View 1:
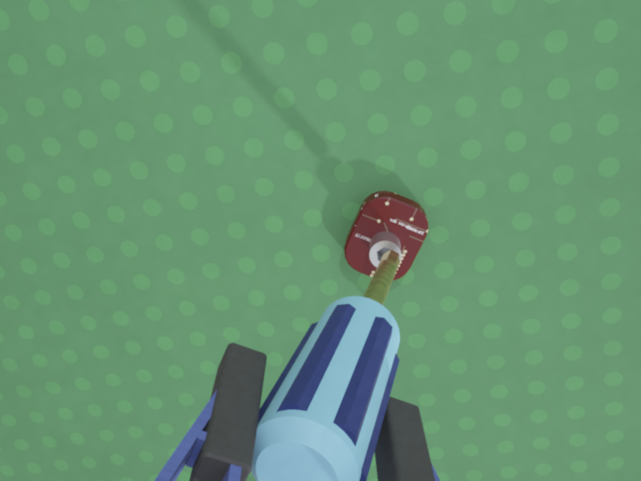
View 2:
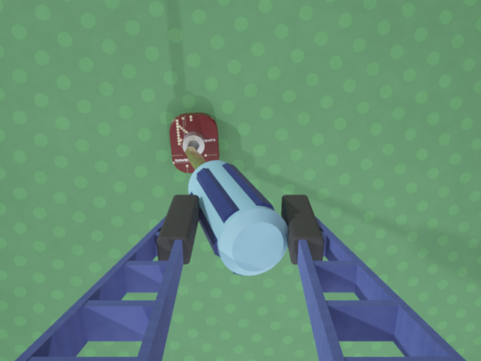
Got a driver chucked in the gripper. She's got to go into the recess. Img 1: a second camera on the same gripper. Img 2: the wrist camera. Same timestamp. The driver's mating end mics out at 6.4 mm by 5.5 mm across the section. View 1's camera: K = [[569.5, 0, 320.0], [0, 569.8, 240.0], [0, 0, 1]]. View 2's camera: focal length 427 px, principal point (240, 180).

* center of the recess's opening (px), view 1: (385, 255)
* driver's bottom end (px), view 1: (391, 257)
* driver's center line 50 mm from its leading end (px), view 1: (363, 323)
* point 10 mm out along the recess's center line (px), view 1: (385, 267)
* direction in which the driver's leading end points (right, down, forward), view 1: [0.27, -0.33, 0.90]
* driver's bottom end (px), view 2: (190, 151)
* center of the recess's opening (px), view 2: (193, 146)
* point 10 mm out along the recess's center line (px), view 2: (193, 151)
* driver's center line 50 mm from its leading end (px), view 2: (212, 182)
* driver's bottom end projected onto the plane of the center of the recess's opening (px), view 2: (190, 149)
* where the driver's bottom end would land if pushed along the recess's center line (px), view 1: (391, 252)
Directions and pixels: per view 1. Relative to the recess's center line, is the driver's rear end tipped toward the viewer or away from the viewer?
toward
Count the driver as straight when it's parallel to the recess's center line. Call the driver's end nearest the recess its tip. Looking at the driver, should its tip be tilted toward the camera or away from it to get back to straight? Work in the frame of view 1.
toward
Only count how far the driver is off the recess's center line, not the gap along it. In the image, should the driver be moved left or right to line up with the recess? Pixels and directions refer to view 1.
Left
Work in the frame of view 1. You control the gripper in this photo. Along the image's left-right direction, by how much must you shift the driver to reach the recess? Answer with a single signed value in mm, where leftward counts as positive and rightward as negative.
+2.3 mm
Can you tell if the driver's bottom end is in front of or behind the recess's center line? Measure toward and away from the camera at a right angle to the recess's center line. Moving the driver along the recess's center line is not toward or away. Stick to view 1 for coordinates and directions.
in front
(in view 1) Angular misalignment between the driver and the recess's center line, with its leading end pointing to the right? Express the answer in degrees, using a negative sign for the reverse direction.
10
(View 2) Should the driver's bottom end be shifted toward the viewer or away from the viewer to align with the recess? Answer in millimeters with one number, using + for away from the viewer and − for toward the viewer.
-2.0
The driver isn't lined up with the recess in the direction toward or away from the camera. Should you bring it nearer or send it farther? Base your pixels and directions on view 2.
Nearer
